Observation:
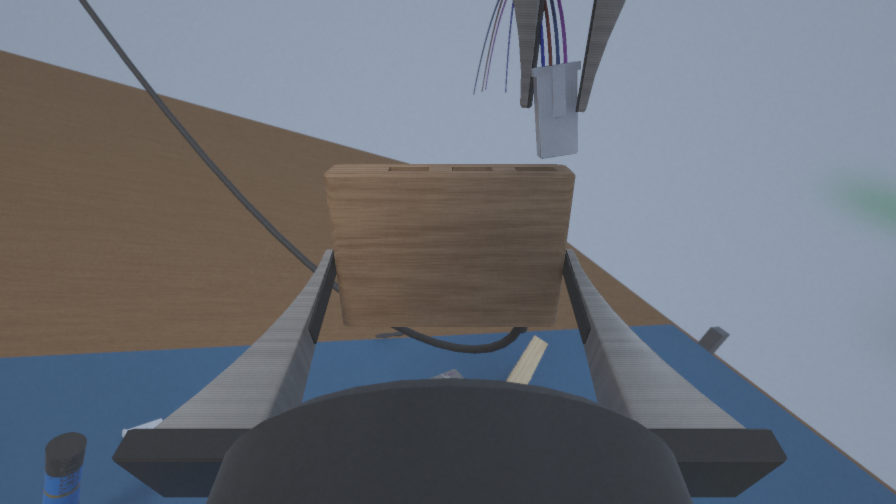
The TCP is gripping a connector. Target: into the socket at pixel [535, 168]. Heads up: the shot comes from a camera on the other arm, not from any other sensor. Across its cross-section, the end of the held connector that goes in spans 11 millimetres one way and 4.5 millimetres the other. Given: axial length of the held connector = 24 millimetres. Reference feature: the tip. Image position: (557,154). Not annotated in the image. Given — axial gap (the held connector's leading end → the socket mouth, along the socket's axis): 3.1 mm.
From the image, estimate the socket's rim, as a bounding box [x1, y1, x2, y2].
[514, 166, 557, 171]
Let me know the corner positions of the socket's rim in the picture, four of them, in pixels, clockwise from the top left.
(514,166), (553,166), (557,171), (516,171)
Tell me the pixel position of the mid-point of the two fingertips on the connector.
(552,109)
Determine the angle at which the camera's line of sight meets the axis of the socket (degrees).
77°
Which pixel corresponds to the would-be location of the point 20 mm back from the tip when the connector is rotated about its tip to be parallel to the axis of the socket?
(565,80)
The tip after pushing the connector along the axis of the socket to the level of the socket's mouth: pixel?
(556,165)
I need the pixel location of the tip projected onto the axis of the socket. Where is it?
(536,158)
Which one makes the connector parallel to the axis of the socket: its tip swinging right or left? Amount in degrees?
Left, 8°
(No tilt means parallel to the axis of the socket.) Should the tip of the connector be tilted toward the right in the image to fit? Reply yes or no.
no
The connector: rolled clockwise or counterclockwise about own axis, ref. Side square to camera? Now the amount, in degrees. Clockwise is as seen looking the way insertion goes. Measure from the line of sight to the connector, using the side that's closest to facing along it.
Counterclockwise, 16°
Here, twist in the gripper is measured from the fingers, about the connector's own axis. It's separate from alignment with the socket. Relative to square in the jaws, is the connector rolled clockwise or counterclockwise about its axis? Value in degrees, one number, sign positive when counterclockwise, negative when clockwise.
20
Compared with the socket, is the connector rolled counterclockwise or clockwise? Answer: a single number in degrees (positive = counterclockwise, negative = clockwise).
3
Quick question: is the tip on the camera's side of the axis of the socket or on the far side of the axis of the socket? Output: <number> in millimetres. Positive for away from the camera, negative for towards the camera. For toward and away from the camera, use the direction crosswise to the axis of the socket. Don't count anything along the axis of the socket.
6
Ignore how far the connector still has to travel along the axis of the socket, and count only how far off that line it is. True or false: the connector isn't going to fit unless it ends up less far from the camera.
True
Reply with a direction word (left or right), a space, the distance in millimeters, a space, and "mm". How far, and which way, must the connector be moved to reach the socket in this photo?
left 6 mm
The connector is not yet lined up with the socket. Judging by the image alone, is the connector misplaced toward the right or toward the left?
Toward the right
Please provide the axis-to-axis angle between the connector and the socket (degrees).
8°
